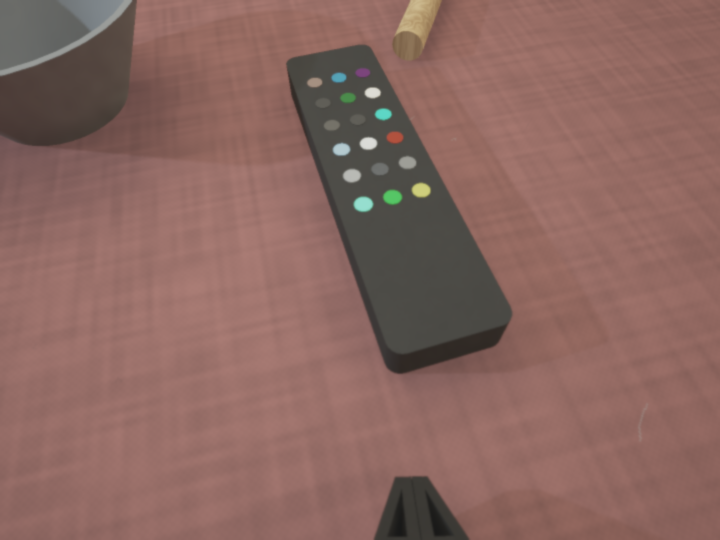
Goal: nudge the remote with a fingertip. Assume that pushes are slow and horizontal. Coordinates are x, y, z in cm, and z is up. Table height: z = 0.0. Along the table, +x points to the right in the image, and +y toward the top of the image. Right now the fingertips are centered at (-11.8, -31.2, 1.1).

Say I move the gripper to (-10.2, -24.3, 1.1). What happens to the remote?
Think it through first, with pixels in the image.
The push goes from (411, 500) to (443, 289).
In the image, it goes mostly up.
The center of mass is at (376, 177).
The push's line passes right of the center of mass.
Pushing up, right of the center of mass, turns it counterclockwise.
Answer: It slides, and turns counterclockwise by about 5° (seen from above).
